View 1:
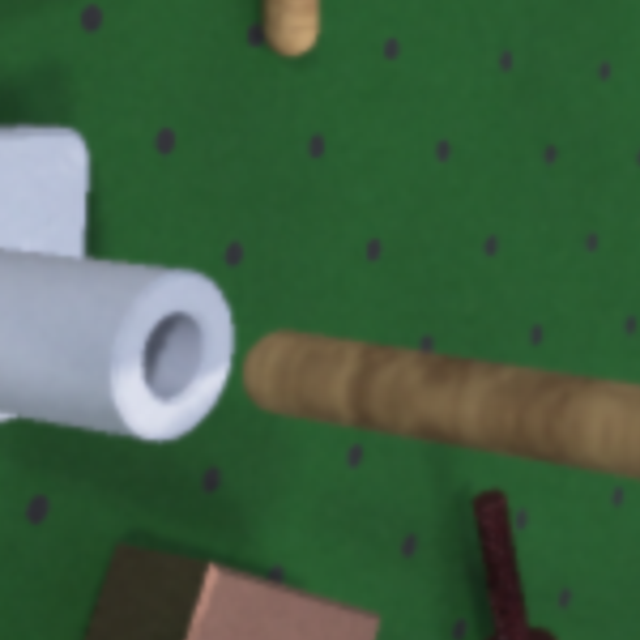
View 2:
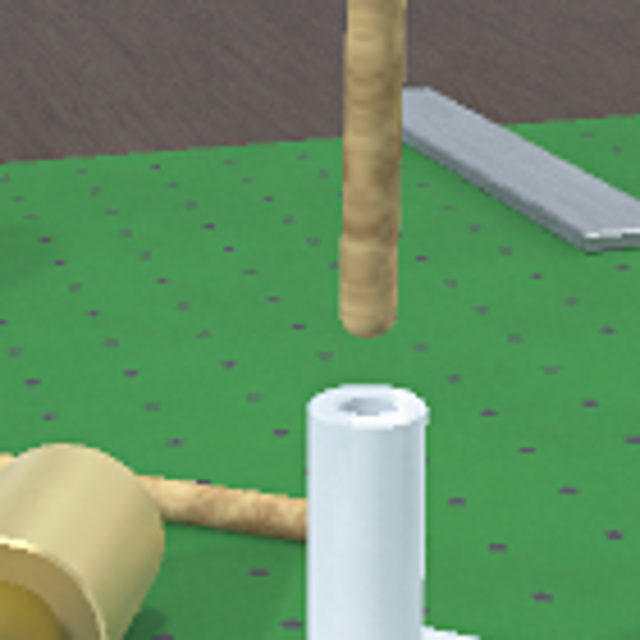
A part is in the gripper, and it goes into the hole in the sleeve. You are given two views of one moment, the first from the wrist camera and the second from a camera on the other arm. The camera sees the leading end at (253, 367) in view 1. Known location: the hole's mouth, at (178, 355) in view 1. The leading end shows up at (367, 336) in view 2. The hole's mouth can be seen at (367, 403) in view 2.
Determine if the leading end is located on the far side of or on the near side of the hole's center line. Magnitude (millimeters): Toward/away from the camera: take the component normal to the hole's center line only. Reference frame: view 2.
0.0 mm
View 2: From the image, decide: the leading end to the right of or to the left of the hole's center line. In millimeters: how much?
0.0 mm
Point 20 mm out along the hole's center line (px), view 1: (412, 390)
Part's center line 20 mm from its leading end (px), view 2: (372, 132)
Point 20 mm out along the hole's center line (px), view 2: (368, 202)
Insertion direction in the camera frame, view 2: [0.03, 0.95, 0.31]
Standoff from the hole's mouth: 6.8 mm
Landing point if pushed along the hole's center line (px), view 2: (367, 403)
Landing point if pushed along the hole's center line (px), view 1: (177, 355)
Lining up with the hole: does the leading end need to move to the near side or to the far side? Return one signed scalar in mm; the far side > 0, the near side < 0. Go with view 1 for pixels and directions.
0.0
